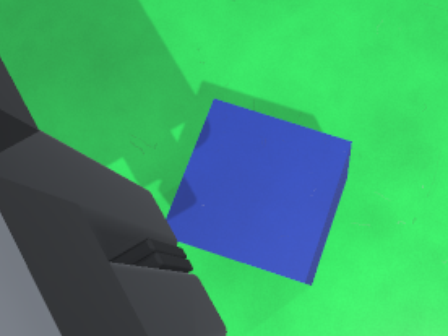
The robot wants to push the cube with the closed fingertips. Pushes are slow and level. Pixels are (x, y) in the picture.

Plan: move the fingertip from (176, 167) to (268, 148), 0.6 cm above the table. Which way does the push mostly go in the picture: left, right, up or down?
right

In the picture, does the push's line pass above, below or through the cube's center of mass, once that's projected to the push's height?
Above it

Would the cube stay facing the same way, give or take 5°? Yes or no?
No
